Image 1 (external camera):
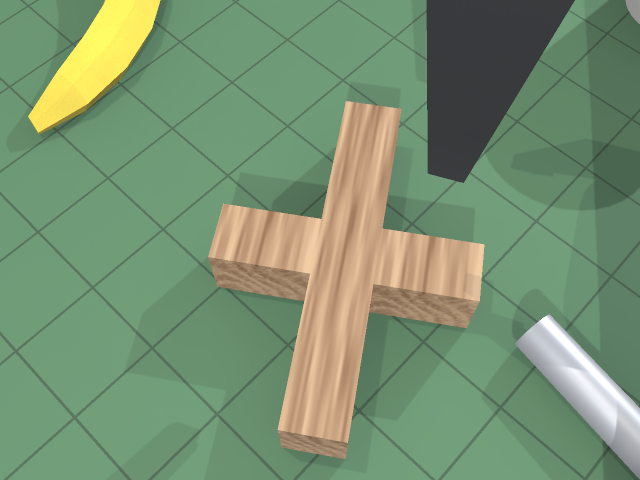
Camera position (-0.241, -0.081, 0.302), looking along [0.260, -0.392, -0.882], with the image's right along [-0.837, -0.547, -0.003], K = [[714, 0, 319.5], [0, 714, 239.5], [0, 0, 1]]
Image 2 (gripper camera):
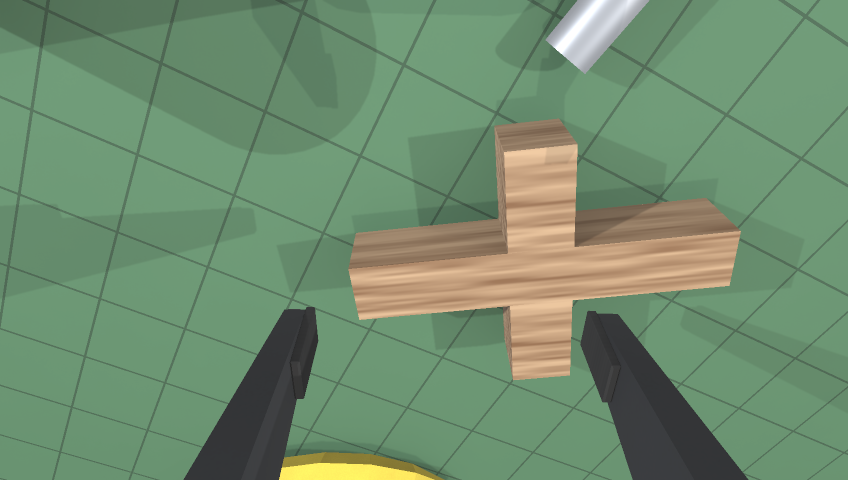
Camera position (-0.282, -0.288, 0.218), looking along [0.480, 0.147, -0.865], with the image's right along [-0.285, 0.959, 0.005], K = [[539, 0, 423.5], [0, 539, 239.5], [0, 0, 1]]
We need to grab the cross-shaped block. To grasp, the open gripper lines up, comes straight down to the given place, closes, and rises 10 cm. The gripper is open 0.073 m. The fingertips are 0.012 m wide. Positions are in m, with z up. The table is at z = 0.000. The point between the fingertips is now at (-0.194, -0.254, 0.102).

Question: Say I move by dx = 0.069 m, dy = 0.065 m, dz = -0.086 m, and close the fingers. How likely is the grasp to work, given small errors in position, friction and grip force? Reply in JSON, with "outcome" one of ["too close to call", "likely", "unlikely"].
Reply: {"outcome": "likely"}

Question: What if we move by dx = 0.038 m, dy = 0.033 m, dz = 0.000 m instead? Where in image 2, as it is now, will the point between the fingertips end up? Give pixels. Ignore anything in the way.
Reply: (511, 437)

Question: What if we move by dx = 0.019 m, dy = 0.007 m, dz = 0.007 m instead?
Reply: (454, 397)

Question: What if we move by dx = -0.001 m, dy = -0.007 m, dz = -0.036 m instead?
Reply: (426, 248)

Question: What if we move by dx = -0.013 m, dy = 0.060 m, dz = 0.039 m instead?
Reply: (740, 458)
